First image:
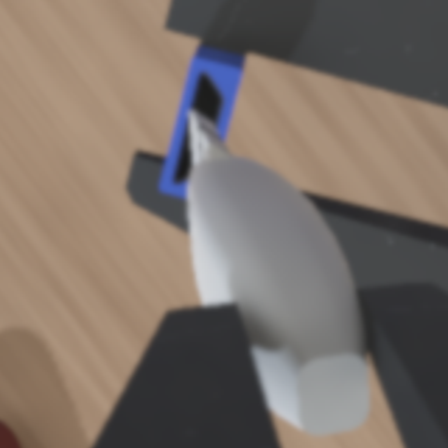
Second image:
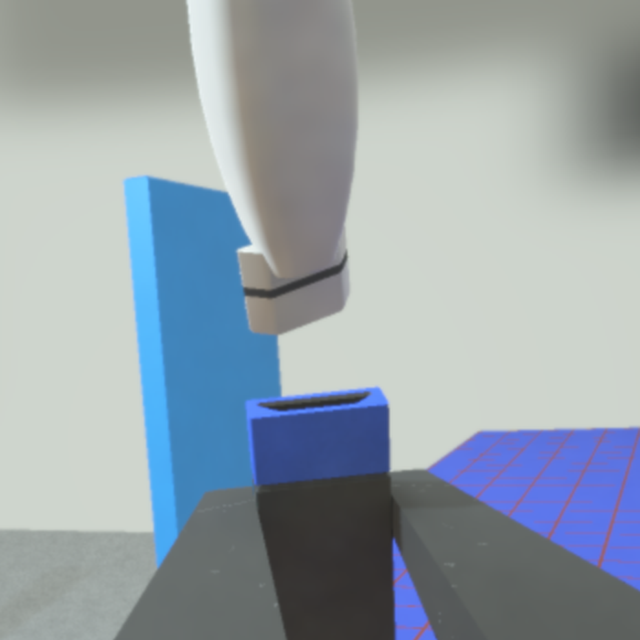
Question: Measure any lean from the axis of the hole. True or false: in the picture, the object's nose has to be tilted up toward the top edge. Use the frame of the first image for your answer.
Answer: False
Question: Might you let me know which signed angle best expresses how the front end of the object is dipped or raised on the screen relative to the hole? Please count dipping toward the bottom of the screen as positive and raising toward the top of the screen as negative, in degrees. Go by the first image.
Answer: -8°
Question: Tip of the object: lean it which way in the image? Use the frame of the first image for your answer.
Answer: Right
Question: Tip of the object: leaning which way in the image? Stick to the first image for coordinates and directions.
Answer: Left
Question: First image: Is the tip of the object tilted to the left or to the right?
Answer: The tip is tilted to the left.
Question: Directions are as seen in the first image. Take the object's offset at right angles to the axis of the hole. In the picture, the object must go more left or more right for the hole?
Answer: More left
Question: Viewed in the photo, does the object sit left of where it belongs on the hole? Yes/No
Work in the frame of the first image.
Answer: No
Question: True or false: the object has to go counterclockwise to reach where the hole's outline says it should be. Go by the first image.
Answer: False.
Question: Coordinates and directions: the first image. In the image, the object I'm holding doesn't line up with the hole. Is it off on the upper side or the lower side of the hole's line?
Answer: lower
